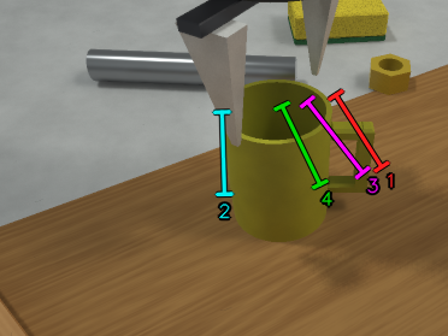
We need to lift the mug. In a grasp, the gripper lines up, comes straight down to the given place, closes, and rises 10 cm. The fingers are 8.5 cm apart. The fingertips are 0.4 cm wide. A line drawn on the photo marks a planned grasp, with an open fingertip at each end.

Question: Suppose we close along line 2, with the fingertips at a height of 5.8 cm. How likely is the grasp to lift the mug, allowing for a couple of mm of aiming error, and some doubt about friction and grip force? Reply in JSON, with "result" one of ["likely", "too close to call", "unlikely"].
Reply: {"result": "unlikely"}
